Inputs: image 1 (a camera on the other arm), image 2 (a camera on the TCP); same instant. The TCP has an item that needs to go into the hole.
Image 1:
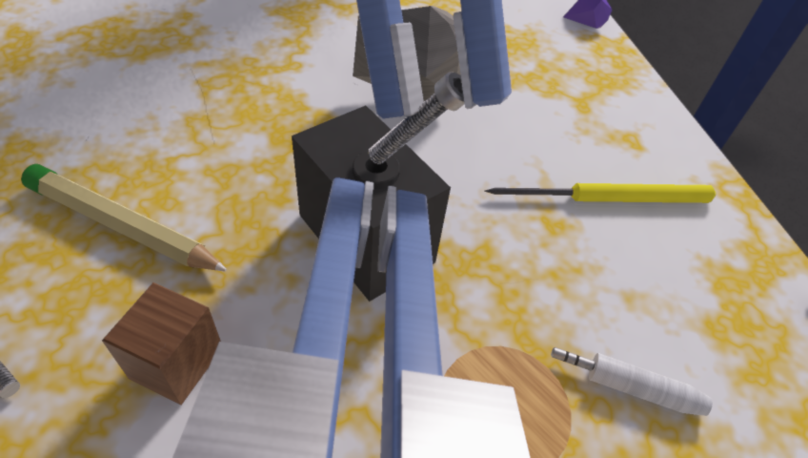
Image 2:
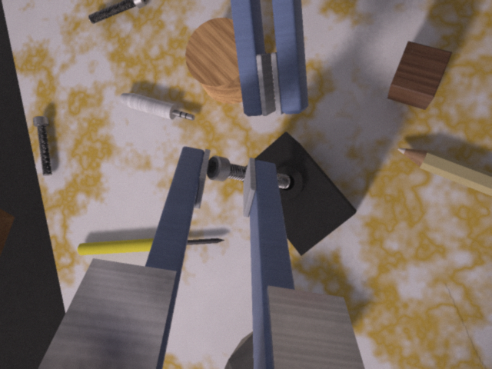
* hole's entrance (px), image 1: [376, 165]
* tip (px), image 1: [375, 156]
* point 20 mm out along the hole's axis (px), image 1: [378, 116]
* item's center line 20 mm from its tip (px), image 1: [415, 123]
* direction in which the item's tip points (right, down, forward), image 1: [-0.61, 0.39, 0.69]
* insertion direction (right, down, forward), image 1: [-0.07, 0.63, 0.78]
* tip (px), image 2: [285, 181]
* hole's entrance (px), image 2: [286, 182]
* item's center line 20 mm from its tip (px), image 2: [251, 175]
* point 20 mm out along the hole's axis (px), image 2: [277, 180]
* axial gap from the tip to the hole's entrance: 4.1 mm
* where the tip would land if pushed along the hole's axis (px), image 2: [287, 182]
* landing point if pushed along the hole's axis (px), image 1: [375, 165]
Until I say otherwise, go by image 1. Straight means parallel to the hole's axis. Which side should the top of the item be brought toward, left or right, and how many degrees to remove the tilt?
Left, 33°
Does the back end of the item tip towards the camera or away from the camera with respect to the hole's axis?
towards
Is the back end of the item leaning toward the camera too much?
Yes
